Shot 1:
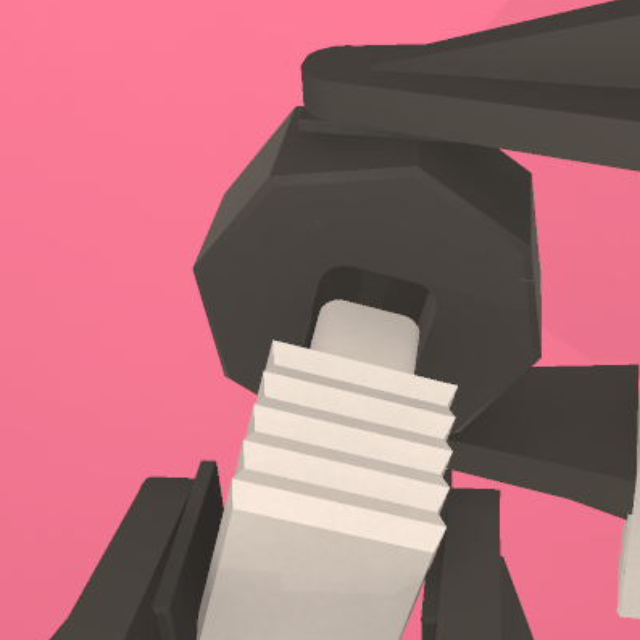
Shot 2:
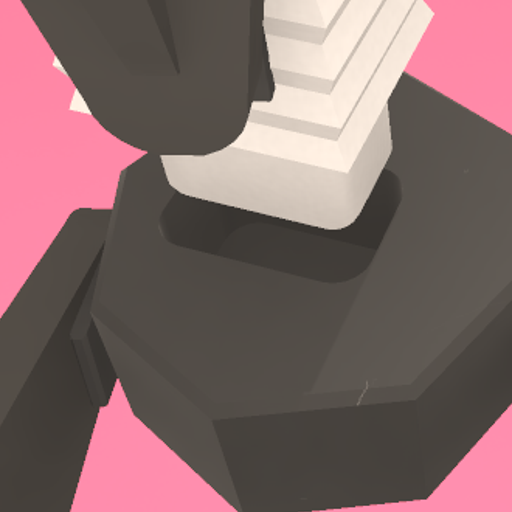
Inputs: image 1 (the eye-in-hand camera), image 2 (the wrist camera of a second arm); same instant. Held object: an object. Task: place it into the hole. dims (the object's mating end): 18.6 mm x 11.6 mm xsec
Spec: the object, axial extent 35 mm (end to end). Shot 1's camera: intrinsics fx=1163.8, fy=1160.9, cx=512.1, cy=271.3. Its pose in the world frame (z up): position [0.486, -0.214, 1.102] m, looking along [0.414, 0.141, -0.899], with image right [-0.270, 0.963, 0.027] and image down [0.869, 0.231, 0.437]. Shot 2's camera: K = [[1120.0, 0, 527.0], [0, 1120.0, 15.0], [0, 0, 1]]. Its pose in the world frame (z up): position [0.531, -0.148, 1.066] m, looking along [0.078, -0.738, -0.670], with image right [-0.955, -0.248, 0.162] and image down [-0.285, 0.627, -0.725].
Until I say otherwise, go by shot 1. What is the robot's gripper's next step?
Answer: It's lined up and straight, so push it straight in.
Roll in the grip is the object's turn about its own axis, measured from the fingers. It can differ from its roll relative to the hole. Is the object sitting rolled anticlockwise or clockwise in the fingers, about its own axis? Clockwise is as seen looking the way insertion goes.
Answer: Clockwise
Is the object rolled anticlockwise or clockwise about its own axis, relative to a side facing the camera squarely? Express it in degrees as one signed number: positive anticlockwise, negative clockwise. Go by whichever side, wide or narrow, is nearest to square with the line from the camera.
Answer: -5
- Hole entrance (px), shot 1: [364, 342]
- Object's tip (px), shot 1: [356, 365]
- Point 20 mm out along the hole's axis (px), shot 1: [341, 458]
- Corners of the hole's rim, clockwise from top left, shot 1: [325, 259], [443, 290], [399, 418], [289, 391]
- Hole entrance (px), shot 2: [282, 205]
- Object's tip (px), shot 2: [282, 167]
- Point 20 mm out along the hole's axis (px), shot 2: [249, 49]
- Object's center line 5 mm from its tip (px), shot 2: [275, 129]
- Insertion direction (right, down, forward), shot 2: [0.00, 0.76, 0.65]
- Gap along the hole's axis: 5 mm
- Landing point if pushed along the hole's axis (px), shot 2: [290, 203]
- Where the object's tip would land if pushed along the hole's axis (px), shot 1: [361, 338]
